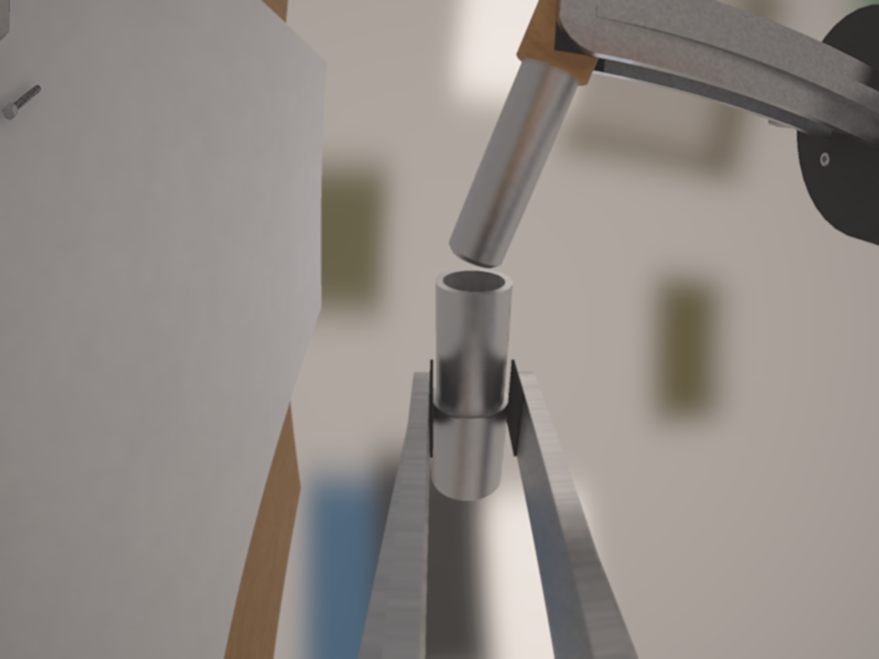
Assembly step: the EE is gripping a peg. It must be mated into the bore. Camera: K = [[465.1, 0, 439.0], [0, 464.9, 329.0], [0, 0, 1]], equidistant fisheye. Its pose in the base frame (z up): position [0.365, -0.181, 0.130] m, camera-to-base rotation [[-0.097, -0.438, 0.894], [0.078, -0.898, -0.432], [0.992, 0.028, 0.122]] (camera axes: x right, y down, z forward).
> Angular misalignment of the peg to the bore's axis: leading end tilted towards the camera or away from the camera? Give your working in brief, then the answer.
If it were straight, the peg would be seen about 73° from end-on
It's seen about 76° from end-on
Its back end leans 76 - 73 = 3° away from the camera, so its leading end points towards the camera
Answer: towards
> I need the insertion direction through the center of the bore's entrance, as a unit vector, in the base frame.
[0.00, -1.00, 0.08]
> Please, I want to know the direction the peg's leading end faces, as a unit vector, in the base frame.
[0.03, -0.96, -0.27]
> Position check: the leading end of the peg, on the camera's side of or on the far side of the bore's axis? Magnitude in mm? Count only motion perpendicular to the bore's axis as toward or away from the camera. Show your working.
Leading end at (472, 258), bore at (474, 280)
Gap along the axis ≈ 4.2 mm
Pushed straight in, it lands at (472, 273)
Its miss has a component of 6.7 px away from the camera
Scale that way ≈ 1.3 px/mm
Offset = 6.7 / 1.3 = 5.2 mm
Answer: far side, 5.2 mm
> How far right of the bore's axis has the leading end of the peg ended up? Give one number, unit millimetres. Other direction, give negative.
-0.5
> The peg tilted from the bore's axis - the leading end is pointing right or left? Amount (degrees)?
left, 20°
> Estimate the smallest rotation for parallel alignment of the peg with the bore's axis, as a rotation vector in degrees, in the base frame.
[-21, 0, -2]
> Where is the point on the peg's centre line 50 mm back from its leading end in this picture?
(547, 79)
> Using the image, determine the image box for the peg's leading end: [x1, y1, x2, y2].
[452, 248, 493, 268]
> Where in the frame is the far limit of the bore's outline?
(474, 270)
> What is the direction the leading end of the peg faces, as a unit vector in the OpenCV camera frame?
[-0.35, 0.84, 0.41]
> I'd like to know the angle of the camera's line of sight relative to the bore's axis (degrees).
70°
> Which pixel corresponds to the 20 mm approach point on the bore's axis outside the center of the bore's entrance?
(475, 202)
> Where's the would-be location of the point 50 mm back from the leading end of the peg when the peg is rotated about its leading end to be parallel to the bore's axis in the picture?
(475, 62)
